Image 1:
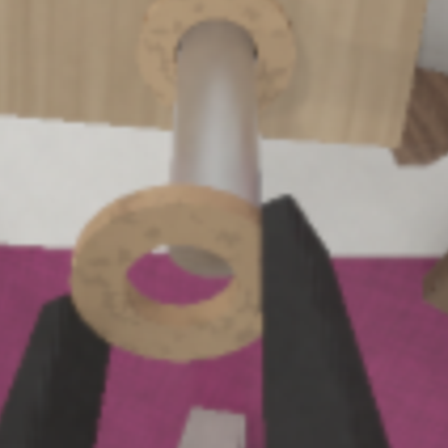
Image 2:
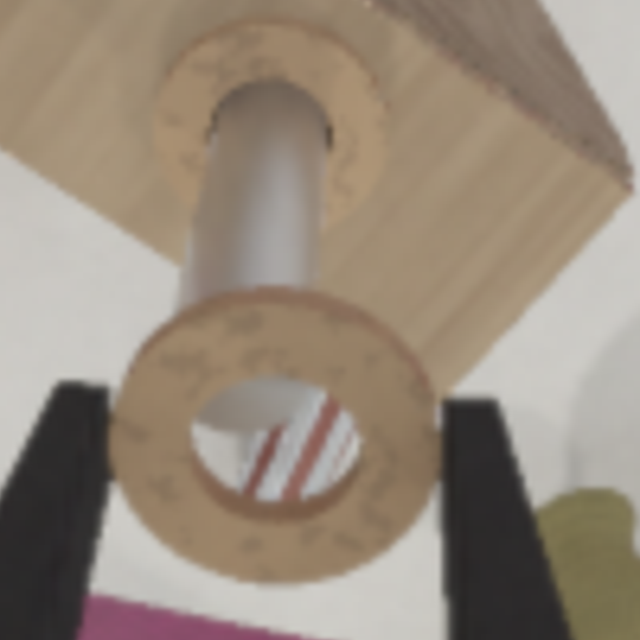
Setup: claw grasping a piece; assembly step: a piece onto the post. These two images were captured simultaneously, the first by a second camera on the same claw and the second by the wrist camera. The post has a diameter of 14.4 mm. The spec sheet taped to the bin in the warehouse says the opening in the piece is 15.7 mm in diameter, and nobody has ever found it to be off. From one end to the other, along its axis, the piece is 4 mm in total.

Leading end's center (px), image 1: (180, 266)
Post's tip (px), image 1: (214, 239)
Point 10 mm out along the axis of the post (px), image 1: (214, 283)
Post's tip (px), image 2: (236, 373)
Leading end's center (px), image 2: (276, 429)
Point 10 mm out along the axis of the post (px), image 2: (228, 431)
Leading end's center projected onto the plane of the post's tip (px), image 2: (280, 394)
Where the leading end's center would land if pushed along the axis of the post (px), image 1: (181, 239)

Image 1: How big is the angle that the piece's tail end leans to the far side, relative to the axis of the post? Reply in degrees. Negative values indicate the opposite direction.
3.9

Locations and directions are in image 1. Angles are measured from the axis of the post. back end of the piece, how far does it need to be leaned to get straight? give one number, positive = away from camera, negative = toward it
-3.9°

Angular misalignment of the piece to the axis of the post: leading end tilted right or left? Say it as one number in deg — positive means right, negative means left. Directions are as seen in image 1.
-2.2
